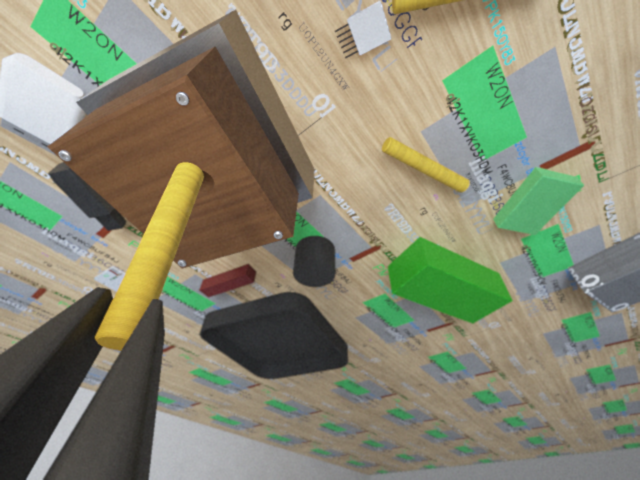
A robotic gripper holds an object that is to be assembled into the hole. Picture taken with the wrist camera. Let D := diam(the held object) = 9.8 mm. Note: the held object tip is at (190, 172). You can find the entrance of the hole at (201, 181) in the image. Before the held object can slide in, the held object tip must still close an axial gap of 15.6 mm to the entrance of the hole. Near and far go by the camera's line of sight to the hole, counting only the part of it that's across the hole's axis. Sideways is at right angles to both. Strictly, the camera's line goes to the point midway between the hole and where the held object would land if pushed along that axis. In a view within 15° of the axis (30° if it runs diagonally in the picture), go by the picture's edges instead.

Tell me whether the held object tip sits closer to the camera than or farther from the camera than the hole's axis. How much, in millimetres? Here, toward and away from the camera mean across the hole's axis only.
Closer, 14 mm
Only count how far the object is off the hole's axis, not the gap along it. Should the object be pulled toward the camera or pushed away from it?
pushed
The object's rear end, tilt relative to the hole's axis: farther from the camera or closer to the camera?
Farther
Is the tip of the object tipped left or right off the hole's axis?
Left
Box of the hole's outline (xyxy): [187, 169, 214, 191]
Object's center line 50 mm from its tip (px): (140, 291)
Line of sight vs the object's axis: 42°
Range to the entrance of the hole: 14.8 cm
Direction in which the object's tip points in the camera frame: [-0.01, -0.76, 0.65]
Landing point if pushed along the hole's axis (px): (202, 151)
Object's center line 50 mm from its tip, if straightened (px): (126, 282)
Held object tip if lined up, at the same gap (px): (189, 203)
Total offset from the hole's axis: 15 mm
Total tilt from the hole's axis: 5°
